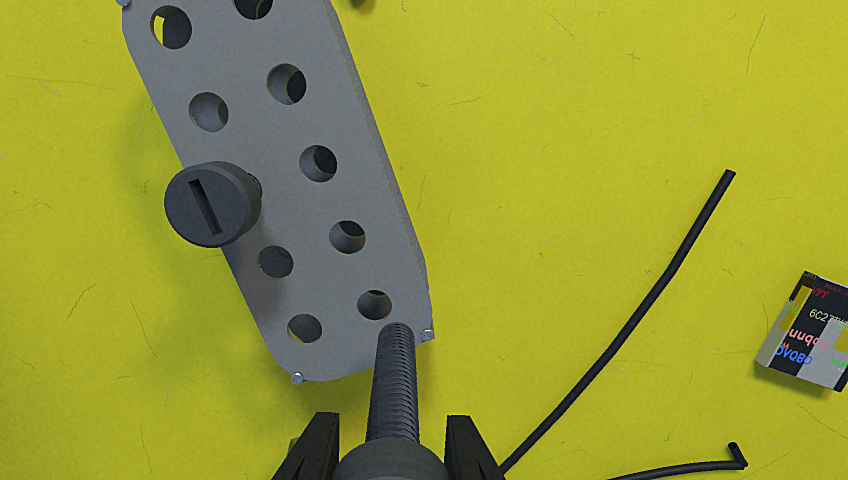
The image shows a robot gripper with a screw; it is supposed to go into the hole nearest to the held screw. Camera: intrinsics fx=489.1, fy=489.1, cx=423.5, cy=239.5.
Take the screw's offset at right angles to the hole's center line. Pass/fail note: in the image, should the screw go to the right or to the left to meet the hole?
To the left

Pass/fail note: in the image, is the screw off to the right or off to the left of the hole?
Off to the right

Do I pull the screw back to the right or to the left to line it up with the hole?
left

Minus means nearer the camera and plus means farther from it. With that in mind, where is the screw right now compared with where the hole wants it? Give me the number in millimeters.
+3 mm
